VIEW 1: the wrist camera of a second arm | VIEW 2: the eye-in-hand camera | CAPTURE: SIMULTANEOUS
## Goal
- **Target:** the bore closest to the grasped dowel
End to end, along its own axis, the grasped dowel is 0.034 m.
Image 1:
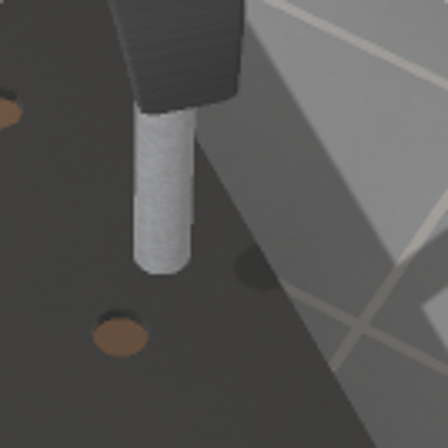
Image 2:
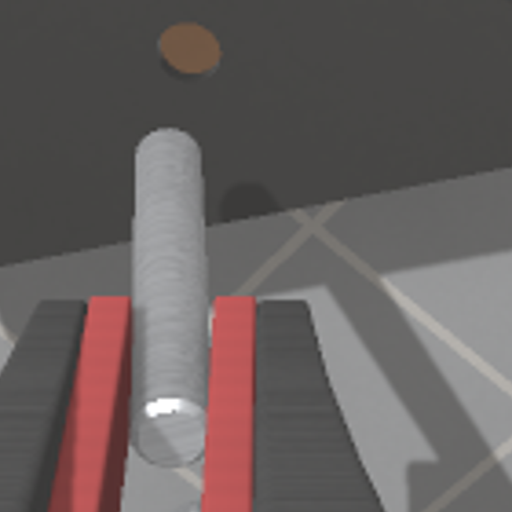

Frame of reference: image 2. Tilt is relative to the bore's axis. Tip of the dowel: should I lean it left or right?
Right.

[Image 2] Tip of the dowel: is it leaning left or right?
Left.

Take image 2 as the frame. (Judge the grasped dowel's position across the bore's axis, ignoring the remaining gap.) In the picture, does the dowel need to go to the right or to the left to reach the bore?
It needs to go to the left.

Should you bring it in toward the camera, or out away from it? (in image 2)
In toward the camera

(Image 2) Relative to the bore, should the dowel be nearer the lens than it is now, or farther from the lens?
Nearer
